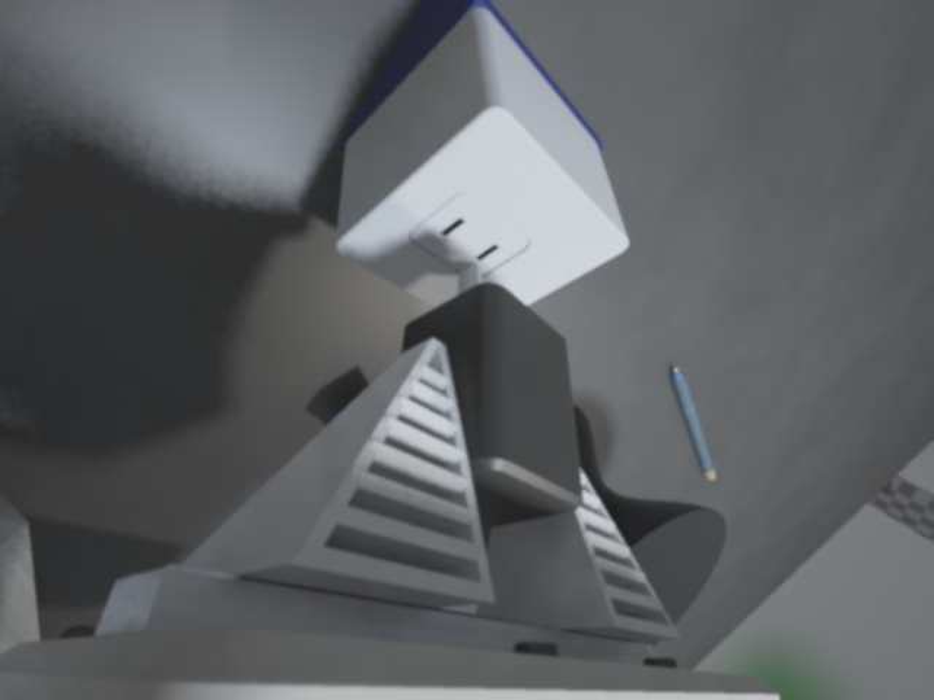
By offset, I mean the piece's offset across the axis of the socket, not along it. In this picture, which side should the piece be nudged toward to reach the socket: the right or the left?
It should be nudged toward the left.
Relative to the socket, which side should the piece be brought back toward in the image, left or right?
Left
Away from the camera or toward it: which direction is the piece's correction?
Toward the camera.
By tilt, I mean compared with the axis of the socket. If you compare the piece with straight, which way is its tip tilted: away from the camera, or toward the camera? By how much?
Away from the camera, 3 degrees
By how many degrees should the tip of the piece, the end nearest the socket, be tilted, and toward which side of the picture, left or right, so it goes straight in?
5° to the left
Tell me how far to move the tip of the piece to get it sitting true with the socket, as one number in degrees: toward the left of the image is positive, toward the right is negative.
5°
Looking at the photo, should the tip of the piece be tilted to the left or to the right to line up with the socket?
To the left.
